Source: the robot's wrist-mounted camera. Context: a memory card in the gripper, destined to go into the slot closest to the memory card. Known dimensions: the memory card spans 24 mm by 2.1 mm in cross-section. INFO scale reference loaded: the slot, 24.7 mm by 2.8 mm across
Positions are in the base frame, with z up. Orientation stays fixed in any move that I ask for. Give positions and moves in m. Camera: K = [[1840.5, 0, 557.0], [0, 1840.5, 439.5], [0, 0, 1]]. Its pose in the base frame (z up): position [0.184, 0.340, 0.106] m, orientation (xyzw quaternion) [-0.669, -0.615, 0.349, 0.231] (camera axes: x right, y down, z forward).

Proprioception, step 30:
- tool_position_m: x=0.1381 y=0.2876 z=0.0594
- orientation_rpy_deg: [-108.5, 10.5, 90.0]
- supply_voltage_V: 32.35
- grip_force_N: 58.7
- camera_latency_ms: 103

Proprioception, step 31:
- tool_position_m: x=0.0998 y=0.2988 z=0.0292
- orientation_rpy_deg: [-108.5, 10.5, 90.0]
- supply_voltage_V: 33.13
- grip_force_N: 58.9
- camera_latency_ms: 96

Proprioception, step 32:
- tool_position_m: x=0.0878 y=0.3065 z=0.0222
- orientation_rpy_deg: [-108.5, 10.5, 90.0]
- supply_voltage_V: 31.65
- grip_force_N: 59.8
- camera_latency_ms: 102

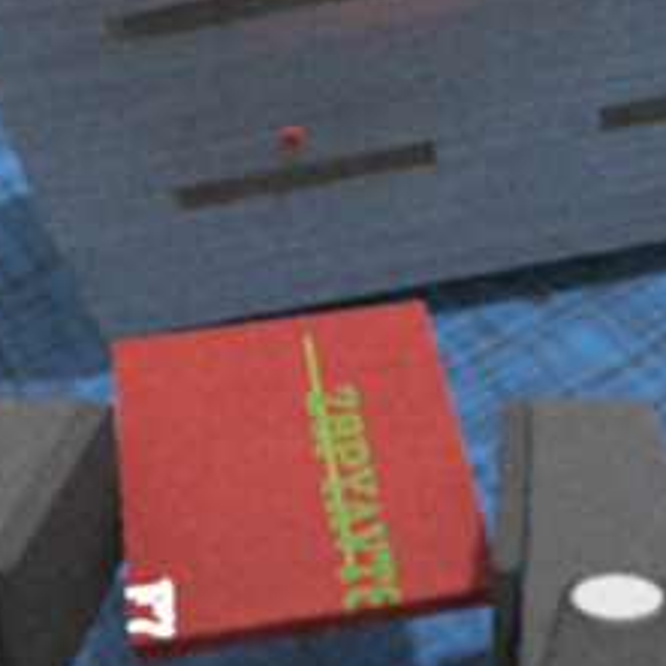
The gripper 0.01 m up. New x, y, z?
x=0.0878 y=0.3065 z=0.0322

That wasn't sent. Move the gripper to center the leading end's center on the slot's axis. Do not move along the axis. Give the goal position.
x=0.0878 y=0.3063 z=0.0173

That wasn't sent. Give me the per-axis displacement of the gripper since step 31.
x=-0.0120 y=0.0077 z=-0.0070
